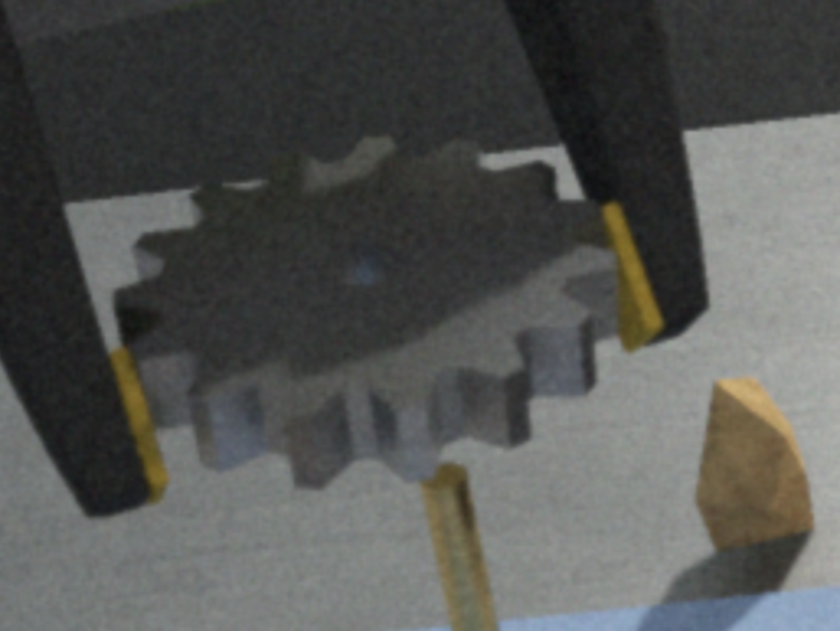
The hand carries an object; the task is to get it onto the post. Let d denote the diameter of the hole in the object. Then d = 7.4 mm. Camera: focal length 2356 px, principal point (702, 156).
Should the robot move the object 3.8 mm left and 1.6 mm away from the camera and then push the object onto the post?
Not yet. That move goes the wrong way. Tilt the object's upper end 4° left and 8° away from the camera, pivoting on its lower end. Move the object 3.8 mm right and 1.6 mm away from the camera. Then guide it straight on.
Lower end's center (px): (375, 333)
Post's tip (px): (443, 475)
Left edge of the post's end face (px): (418, 481)
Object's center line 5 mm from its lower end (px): (370, 293)
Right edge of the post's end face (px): (467, 470)
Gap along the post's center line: 19.4 mm
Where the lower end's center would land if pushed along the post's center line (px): (410, 491)
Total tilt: 9°
